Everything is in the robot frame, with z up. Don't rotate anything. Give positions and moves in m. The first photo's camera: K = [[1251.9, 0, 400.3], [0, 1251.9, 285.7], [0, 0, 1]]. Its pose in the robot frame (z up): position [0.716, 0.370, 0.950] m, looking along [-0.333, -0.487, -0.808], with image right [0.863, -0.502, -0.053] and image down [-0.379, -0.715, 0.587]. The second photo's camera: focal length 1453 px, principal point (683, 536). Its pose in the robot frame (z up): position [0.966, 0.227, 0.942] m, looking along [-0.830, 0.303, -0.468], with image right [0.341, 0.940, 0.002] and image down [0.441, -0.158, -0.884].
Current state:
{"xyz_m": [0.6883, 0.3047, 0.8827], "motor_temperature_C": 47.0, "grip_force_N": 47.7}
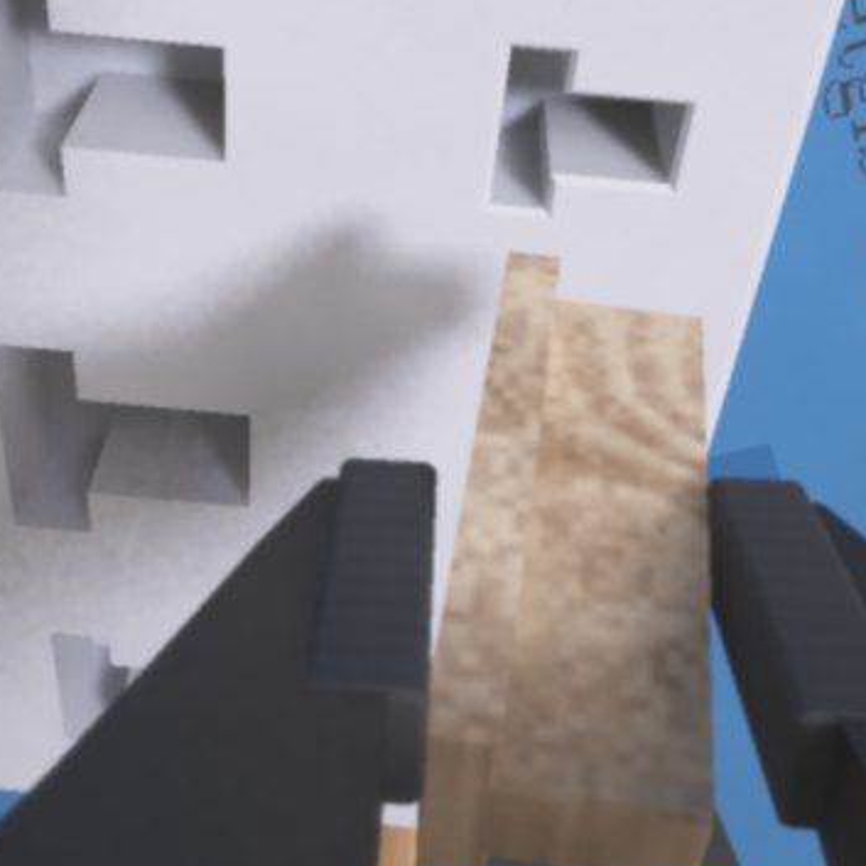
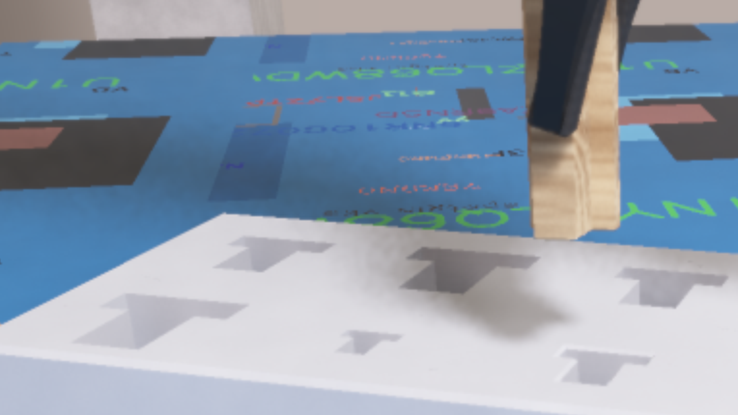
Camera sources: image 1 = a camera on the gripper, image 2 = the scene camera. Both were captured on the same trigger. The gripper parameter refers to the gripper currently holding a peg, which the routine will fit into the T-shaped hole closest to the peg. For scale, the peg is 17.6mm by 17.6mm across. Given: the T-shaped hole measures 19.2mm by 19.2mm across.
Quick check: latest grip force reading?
47.7 N
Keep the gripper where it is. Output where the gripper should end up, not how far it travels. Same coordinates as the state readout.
[0.6883, 0.3047, 0.8827]
